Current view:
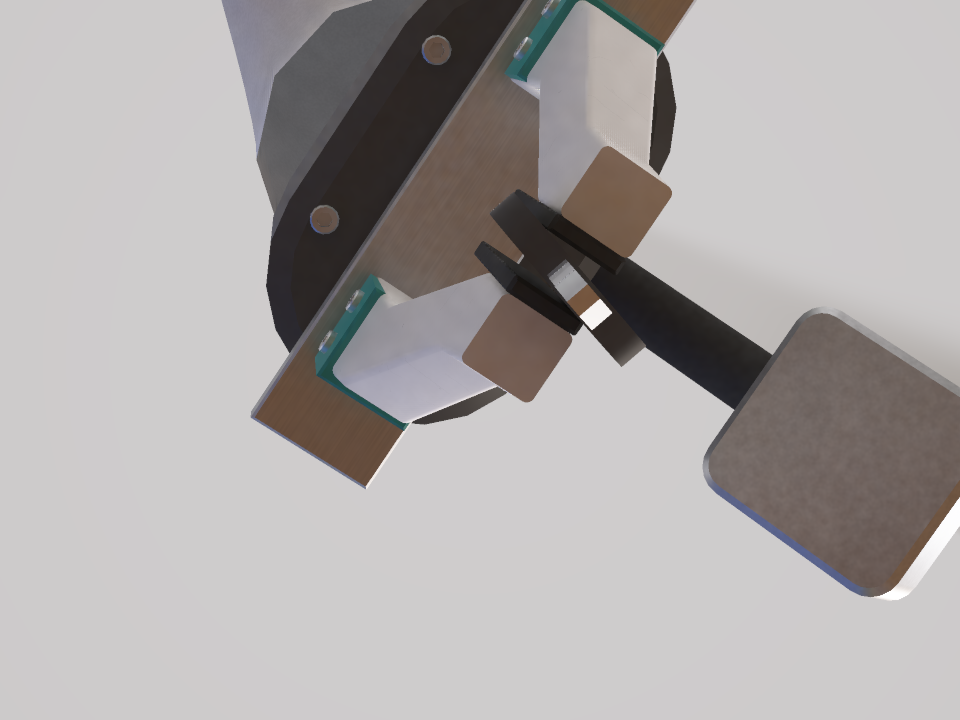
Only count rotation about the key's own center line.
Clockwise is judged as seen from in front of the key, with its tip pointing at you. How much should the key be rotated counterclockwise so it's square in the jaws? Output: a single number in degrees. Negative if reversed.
15
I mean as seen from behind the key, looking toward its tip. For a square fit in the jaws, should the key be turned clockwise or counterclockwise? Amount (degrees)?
Clockwise, 15°
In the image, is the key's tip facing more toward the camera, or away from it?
Toward
